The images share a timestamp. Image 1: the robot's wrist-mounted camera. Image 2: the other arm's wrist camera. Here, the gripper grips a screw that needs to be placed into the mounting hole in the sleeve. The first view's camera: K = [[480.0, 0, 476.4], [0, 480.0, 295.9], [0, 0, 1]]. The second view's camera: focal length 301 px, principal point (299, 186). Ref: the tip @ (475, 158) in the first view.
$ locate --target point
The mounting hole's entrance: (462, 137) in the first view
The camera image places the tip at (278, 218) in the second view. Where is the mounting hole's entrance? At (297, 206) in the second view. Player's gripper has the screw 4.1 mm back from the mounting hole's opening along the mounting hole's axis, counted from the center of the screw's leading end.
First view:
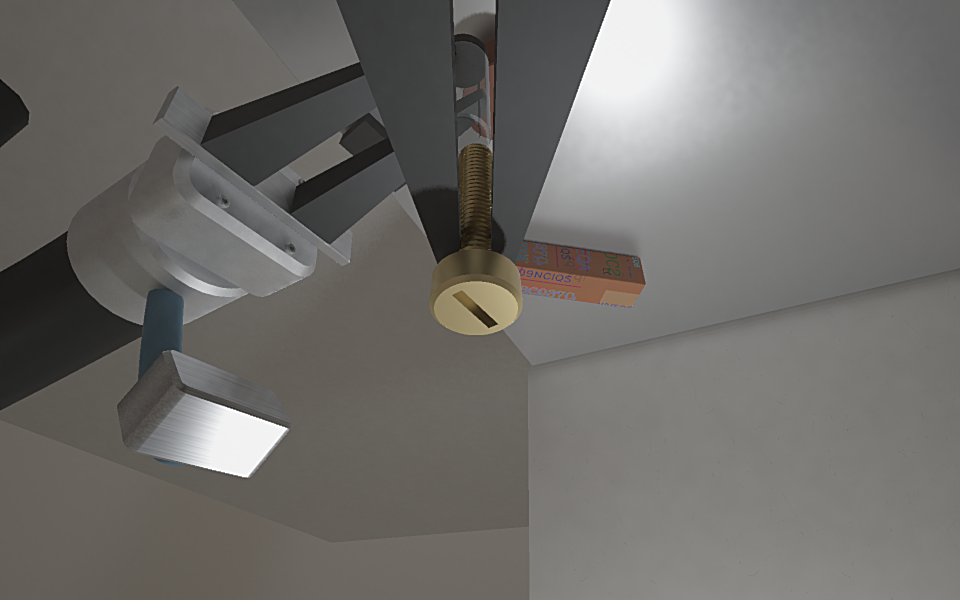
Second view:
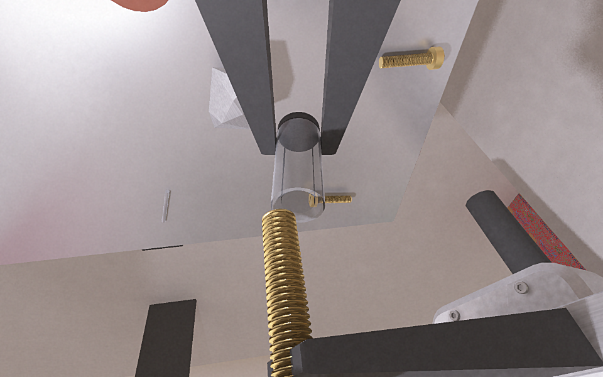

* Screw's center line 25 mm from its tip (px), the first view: (475, 204)
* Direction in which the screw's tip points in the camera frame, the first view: [0.00, -0.75, 0.66]
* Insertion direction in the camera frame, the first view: [-0.01, -0.84, 0.54]
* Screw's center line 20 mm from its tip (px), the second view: (284, 272)
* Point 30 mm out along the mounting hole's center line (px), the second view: (297, 287)
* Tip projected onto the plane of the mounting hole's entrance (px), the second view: (279, 208)
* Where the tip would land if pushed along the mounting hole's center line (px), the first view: (475, 150)
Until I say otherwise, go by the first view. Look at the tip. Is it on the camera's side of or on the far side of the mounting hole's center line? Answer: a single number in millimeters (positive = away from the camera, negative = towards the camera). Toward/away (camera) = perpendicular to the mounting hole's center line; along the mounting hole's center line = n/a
5
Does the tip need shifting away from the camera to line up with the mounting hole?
No
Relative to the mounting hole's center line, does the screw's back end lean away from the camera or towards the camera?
Towards
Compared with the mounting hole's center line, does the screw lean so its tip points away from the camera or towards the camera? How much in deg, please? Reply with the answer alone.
9 degrees away
